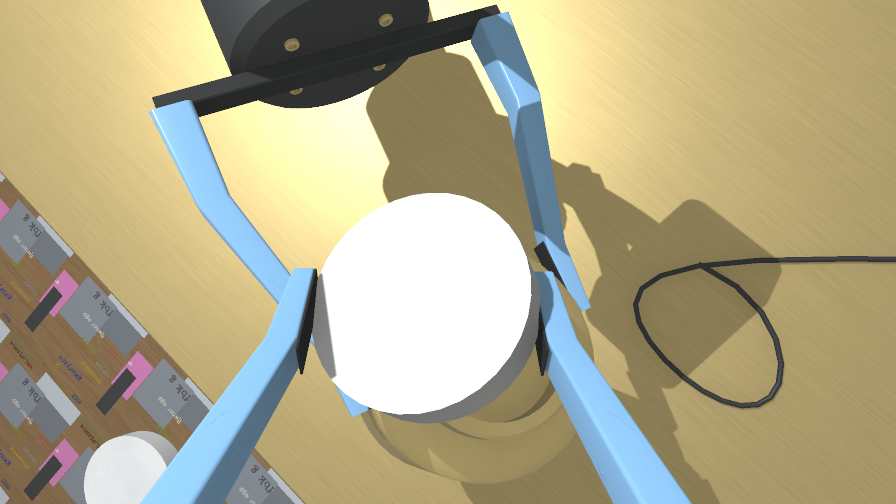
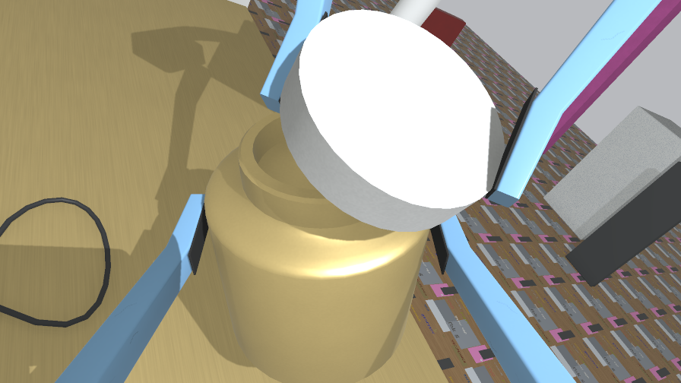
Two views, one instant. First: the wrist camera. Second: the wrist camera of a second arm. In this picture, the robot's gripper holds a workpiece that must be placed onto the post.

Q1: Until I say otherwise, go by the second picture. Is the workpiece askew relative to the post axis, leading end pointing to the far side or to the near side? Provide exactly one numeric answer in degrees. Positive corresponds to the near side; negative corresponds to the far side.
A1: -18
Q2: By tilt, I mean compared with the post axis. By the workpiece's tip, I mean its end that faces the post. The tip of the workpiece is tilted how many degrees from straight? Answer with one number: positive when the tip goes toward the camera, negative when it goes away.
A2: -18°
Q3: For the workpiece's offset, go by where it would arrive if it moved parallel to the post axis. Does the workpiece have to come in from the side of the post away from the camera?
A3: No
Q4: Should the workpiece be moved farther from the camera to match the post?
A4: Yes
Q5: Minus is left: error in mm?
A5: 17 mm
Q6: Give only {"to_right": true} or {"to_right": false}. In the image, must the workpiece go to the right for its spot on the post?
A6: {"to_right": false}
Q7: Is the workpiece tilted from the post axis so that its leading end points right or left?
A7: Left
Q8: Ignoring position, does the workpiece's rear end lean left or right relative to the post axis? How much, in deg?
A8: Right, 24 degrees
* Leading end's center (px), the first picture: (433, 313)
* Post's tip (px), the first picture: (496, 348)
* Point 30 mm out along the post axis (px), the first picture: (528, 330)
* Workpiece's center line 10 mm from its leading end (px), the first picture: (420, 300)
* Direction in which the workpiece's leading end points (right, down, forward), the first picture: [0.30, 0.38, 0.87]
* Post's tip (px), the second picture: (321, 145)
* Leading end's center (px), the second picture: (382, 132)
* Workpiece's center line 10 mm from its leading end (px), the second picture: (402, 110)
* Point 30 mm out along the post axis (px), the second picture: (321, 53)
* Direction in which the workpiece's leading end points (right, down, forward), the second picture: [-0.42, 0.42, 0.80]
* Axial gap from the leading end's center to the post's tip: 15 mm
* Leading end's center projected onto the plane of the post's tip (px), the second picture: (377, 176)
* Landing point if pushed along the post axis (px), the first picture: (425, 324)
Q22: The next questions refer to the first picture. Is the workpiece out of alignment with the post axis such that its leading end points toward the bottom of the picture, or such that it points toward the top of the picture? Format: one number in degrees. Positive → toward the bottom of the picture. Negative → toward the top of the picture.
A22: +7
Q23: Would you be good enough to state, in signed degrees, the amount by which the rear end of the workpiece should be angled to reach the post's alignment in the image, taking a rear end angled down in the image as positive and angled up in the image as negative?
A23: +7°
